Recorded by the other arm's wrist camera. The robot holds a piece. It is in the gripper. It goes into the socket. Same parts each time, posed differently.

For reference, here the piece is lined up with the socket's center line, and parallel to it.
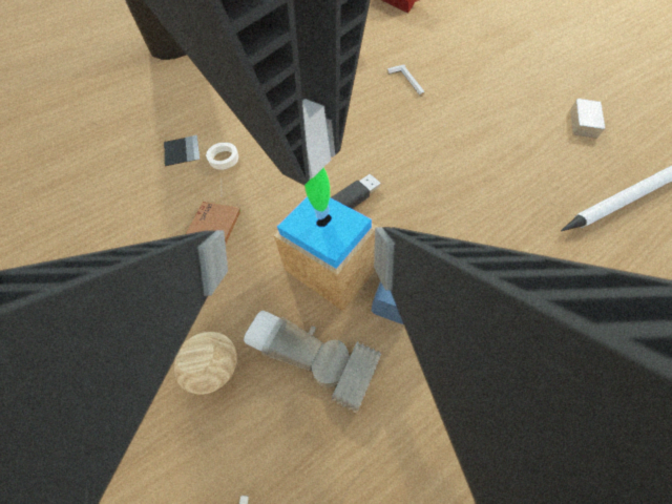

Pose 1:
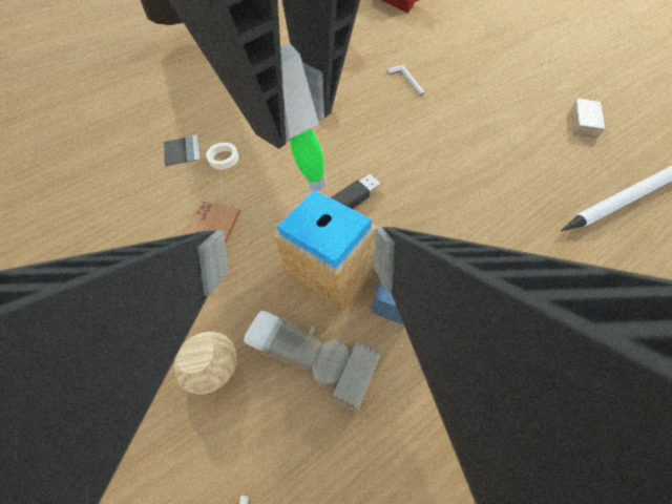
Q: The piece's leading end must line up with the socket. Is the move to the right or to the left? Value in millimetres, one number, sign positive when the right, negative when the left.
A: -1
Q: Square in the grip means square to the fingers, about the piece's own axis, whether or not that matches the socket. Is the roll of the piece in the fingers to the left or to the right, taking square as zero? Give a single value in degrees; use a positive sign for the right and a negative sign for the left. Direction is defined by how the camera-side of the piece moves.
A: -23
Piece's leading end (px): (318, 185)
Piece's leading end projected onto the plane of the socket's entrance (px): (325, 223)

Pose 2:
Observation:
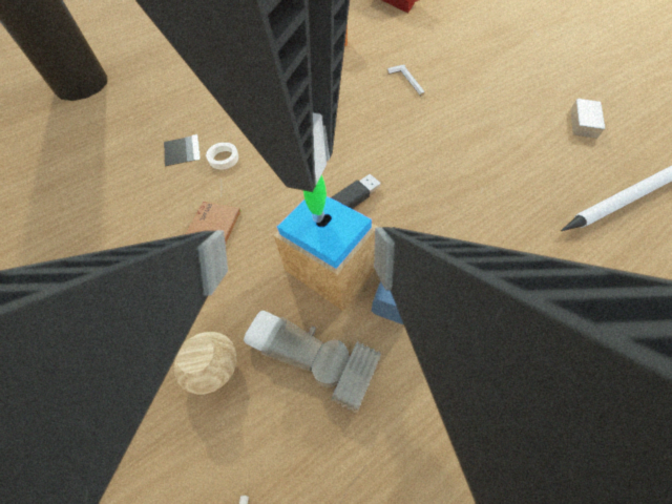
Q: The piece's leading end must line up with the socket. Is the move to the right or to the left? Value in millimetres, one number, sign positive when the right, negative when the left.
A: 2
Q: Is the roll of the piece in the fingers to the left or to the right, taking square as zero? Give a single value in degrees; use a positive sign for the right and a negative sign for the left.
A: 0
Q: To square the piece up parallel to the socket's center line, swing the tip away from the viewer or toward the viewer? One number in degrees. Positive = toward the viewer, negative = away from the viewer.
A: 2
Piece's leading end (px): (318, 217)
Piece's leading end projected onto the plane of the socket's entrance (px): (318, 217)

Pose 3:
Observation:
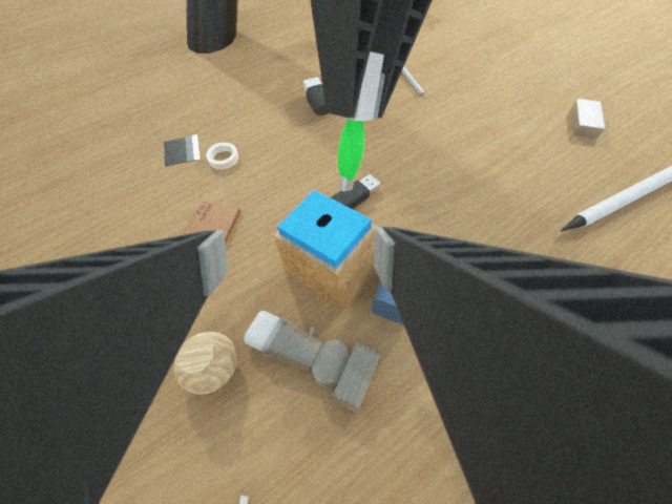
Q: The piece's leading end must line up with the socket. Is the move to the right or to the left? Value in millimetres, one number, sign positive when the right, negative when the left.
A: -13
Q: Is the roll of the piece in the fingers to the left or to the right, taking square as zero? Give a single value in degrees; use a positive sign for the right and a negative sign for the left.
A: 0
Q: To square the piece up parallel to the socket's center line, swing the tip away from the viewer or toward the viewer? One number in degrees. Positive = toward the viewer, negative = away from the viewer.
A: -27
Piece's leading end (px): (345, 189)
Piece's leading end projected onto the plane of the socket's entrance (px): (347, 211)

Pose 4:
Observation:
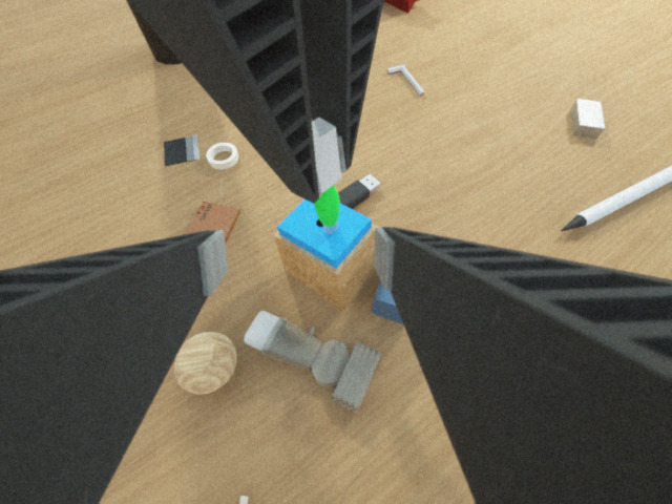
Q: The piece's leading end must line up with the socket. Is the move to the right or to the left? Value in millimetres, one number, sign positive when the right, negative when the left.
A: -3
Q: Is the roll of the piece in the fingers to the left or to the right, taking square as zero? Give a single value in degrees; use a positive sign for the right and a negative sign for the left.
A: -10
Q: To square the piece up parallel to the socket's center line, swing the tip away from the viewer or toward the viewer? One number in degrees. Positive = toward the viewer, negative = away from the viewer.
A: -1
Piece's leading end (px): (331, 228)
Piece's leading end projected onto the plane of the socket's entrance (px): (331, 230)

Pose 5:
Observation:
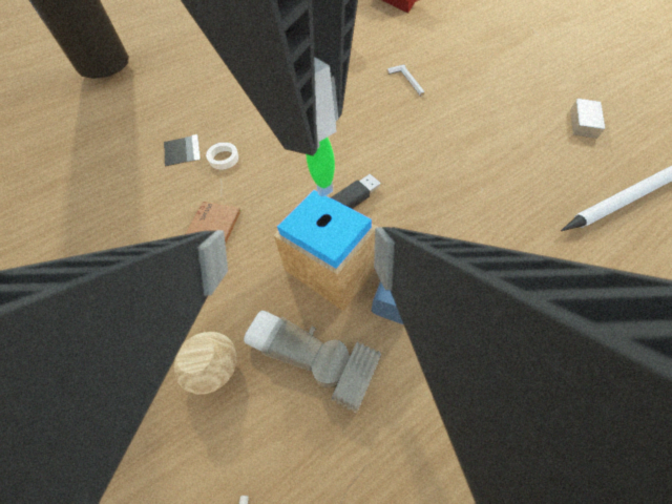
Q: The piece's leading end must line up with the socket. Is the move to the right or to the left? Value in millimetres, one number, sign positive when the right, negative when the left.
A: -4
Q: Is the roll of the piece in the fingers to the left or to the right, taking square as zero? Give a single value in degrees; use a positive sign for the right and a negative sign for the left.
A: -28
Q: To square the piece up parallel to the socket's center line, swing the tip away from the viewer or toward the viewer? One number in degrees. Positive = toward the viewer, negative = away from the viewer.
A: 0
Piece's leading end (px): (325, 191)
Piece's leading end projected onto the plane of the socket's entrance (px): (330, 219)

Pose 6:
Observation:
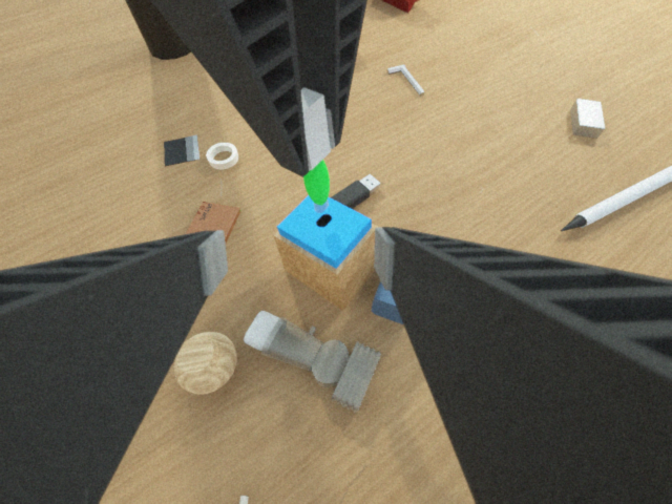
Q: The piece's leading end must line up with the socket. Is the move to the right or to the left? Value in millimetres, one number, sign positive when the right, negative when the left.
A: 0
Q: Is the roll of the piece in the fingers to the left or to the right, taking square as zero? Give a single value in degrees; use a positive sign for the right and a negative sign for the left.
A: 0
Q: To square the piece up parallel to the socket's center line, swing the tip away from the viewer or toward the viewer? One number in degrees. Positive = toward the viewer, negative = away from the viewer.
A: 0
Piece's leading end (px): (321, 207)
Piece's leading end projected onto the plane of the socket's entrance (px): (324, 220)
